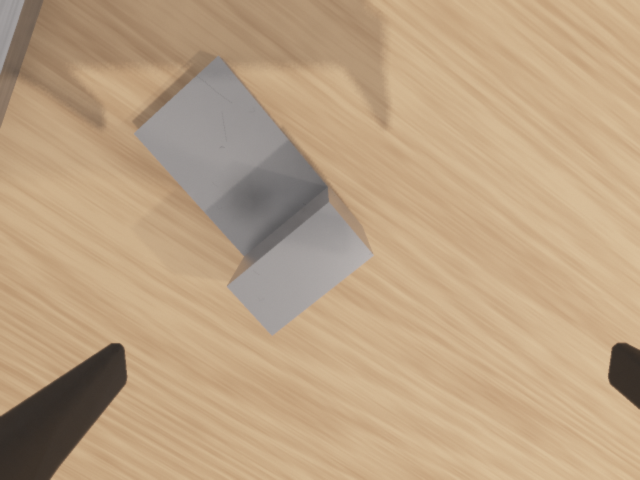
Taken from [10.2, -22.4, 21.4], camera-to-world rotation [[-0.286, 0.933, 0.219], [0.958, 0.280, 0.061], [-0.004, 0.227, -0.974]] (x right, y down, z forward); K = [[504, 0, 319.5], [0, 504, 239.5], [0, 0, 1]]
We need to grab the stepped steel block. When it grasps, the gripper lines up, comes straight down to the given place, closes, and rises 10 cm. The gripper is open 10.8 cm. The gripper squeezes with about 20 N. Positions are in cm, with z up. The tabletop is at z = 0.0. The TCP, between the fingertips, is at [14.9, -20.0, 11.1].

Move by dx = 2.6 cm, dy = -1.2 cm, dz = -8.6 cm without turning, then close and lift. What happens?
It slips out as the fingers close.

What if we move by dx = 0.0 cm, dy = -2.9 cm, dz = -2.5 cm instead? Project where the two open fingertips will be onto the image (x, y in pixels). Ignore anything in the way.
[54, 291] and [458, 291]

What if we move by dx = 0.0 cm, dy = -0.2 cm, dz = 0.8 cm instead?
[101, 376] and [619, 376]
